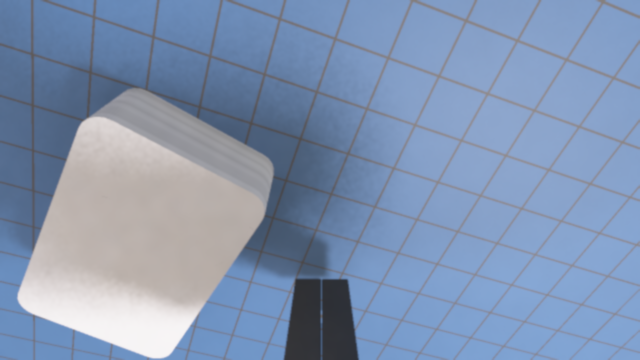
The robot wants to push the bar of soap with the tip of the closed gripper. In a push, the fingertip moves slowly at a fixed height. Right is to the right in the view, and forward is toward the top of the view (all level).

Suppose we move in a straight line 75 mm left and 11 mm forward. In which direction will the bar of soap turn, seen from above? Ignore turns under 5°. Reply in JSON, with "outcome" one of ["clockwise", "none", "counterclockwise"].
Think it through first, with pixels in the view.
The push goes from (321, 296) to (101, 271).
In the view, it goes mostly left.
The center of mass is at (147, 235). Projected to the push's height, it's at (144, 239).
The push's line passes below the center of mass.
Pushing left, below the center of mass, turns it clockwise.
Answer: {"outcome": "clockwise"}

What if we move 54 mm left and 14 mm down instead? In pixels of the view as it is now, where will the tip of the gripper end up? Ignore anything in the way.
(181, 268)
